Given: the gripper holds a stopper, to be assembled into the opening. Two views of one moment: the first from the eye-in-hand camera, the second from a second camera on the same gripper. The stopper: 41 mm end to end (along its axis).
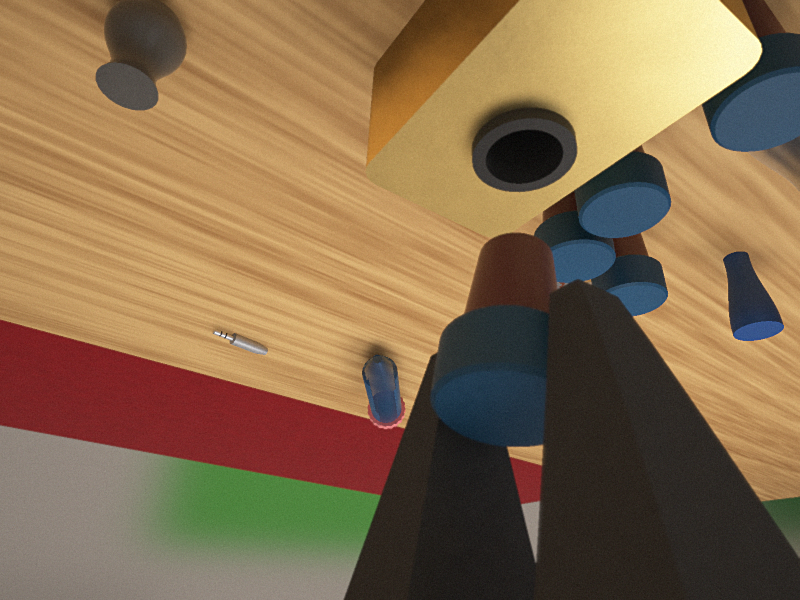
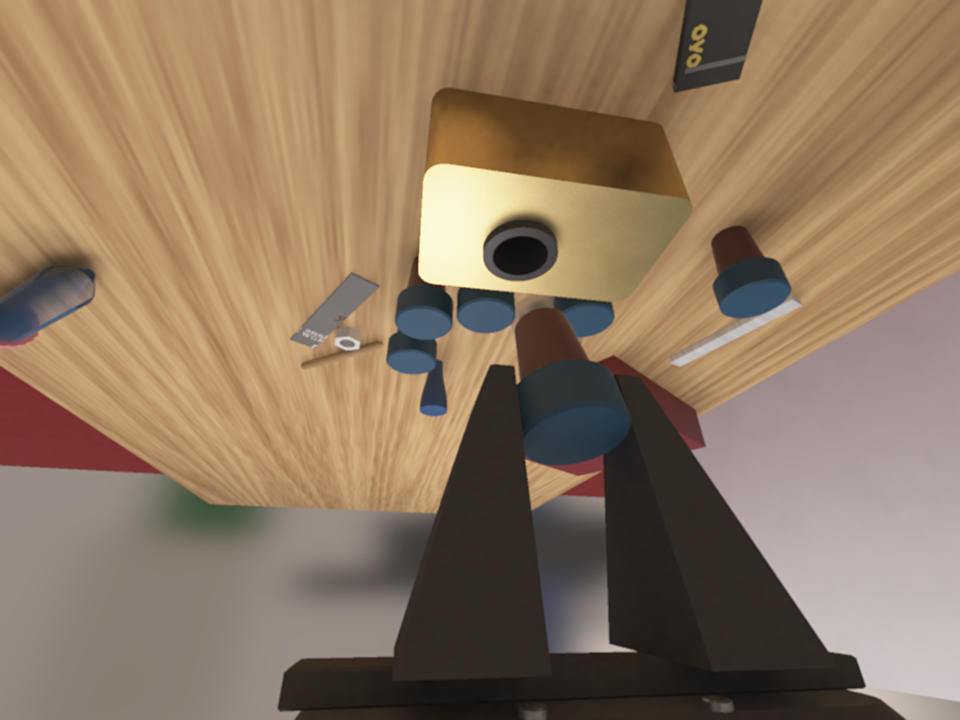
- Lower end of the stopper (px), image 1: (515, 259)
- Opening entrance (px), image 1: (524, 158)
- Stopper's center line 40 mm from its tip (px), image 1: (506, 407)
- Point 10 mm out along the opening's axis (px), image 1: (526, 185)
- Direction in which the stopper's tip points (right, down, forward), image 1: [0.17, -0.75, 0.64]
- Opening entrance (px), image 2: (520, 256)
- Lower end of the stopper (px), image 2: (541, 328)
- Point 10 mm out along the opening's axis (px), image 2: (521, 276)
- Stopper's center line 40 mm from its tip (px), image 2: (574, 435)
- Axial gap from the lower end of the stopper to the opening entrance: 39.0 mm
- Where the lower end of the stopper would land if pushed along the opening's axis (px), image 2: (533, 239)
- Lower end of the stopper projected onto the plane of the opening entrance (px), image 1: (505, 138)

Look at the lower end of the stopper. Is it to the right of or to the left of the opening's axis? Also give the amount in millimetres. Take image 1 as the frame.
Left, 4.4 mm

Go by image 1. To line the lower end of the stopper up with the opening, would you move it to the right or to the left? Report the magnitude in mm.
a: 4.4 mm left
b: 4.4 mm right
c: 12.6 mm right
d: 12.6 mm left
b

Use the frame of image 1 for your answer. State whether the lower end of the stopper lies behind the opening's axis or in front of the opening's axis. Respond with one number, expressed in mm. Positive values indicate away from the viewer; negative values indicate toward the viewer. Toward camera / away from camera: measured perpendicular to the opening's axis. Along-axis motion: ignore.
-8.5

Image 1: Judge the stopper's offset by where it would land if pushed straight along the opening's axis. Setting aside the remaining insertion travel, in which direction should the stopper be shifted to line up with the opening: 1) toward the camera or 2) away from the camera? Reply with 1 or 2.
2

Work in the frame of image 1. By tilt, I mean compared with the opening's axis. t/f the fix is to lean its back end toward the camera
false
